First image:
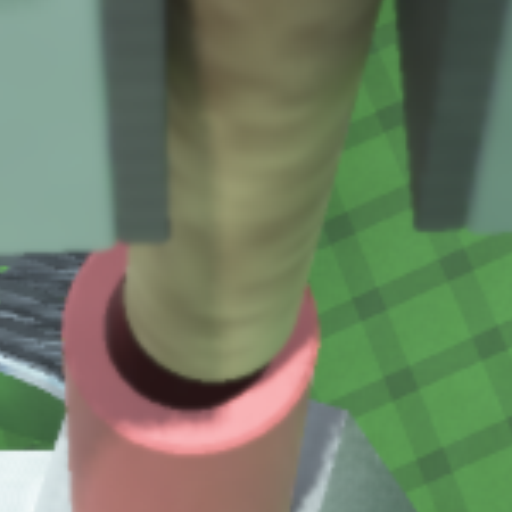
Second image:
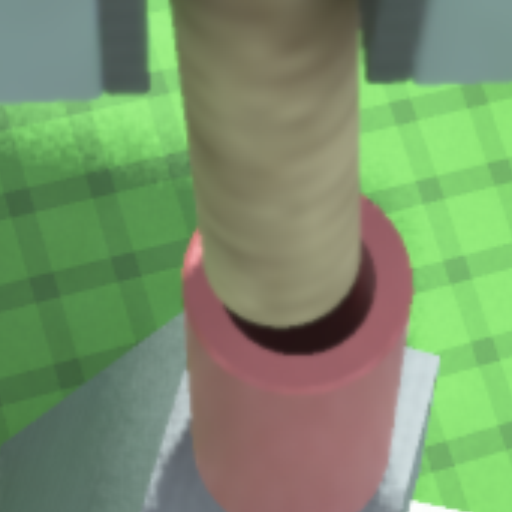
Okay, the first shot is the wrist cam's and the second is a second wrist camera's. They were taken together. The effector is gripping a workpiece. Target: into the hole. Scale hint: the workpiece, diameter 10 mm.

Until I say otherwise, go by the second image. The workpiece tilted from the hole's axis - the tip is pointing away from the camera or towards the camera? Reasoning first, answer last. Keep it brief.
If it were straight, the workpiece would be seen about 21° from end-on
It's seen about 23° from end-on
Its tail end leans 23 - 21 = 2° away from the camera, so its tip points towards the camera
Answer: Towards
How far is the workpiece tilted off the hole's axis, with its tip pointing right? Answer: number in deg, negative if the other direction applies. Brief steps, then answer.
Tip at (281, 251)
30 mm back along its center line: (266, 31)
If it were straight, that would be at (285, 47)
The difference has a component of 19.3 px left
At about 18.69 px/mm, that's 19.3 / 18.69 = 1.0 mm
Its tail end leans asin(1.0 / 30) = 2° that way, so its tip points right
Answer: 2
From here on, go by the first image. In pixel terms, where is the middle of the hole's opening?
(191, 327)
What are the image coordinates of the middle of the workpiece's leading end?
(212, 295)
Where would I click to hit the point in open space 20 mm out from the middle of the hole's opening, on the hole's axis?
(198, 196)
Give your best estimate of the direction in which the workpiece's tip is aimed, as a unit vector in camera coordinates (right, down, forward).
[-0.07, 0.43, 0.90]
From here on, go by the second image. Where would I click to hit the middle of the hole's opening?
(297, 280)
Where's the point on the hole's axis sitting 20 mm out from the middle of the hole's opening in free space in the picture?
(302, 158)
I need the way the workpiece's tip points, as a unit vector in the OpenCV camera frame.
[0.05, 0.53, 0.85]
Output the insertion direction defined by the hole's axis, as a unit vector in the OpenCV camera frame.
[0.01, 0.50, 0.86]
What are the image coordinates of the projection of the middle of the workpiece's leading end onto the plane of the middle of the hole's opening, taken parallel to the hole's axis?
(280, 280)
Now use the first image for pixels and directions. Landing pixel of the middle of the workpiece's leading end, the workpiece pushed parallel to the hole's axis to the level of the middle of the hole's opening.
(209, 327)
